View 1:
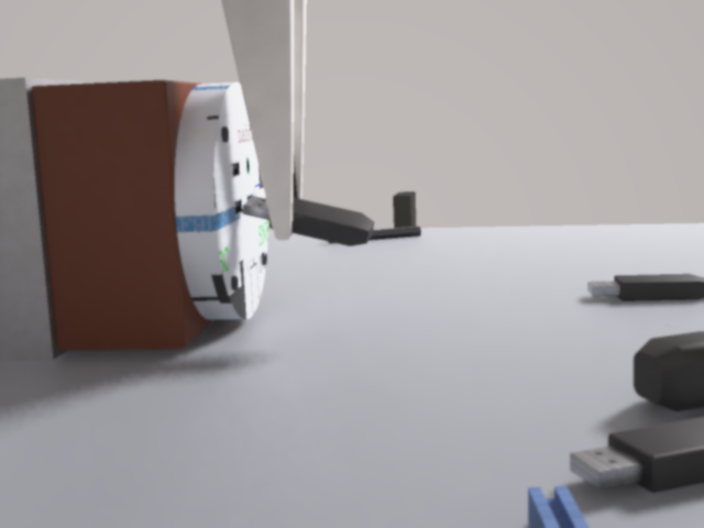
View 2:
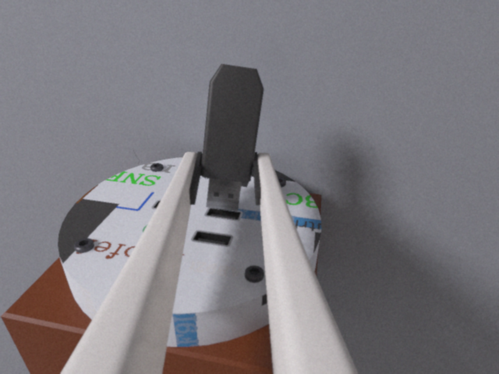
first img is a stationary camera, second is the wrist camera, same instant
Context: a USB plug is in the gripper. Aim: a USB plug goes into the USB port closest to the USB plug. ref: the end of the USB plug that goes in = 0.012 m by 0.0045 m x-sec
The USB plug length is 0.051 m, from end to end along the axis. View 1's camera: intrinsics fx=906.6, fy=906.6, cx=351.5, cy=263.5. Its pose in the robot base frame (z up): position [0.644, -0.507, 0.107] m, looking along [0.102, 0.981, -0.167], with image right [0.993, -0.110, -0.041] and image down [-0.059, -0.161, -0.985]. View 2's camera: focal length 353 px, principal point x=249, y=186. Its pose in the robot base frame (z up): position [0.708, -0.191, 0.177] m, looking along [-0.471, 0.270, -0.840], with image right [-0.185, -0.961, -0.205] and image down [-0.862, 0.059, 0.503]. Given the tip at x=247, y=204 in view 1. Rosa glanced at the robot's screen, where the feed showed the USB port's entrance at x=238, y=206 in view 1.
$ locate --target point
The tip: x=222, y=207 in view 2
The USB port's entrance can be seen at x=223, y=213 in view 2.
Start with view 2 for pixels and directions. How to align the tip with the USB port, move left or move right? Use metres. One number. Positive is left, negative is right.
-0.0005
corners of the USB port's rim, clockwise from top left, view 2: x=209, y=208, x=241, y=212, x=238, y=220, x=205, y=215
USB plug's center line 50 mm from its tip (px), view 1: x=368, y=232
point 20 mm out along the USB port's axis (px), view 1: x=288, y=205
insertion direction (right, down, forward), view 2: [-0.02, 0.86, 0.52]

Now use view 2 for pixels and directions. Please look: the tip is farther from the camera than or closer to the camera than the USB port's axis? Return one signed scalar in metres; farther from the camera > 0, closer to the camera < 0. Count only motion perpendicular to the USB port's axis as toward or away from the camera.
-0.0006

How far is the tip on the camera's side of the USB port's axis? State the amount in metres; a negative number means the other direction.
0.0006

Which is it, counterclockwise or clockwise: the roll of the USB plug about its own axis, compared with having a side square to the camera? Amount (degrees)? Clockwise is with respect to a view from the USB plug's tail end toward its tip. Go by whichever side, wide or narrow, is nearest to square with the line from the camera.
counterclockwise, 1°
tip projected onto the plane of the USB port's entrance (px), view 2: x=222, y=214
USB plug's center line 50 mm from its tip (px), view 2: x=238, y=68
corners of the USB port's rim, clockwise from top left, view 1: x=234, y=202, x=241, y=198, x=242, y=211, x=235, y=215
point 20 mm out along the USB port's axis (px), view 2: x=222, y=167
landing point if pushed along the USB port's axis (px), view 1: x=238, y=204

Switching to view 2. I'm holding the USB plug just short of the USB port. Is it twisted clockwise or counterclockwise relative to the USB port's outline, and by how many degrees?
Counterclockwise, 13 degrees.
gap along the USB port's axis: 0.0035 m

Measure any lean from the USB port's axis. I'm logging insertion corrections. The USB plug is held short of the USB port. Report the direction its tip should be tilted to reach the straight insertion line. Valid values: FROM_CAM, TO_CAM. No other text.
FROM_CAM

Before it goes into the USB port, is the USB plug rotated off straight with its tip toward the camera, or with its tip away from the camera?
It's rotated with its tip toward the camera.
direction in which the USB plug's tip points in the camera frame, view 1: [-0.97, -0.22, 0.13]

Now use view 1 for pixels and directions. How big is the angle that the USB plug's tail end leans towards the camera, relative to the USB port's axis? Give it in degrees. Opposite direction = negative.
3

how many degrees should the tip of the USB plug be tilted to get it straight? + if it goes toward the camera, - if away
+3°
